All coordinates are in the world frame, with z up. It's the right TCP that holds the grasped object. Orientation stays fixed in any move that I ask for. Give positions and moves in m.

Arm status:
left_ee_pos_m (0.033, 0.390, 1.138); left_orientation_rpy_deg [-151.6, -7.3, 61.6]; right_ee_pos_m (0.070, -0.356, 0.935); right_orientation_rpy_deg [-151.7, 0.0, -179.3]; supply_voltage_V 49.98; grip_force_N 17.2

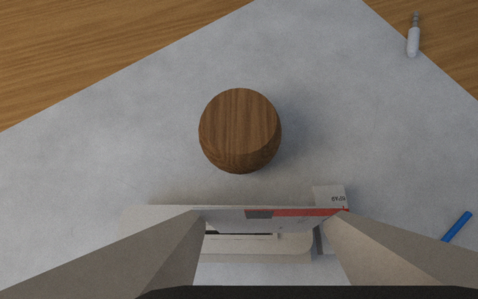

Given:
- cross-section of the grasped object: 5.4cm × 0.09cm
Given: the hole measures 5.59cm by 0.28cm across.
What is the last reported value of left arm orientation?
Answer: [-151.6, -7.3, 61.6]
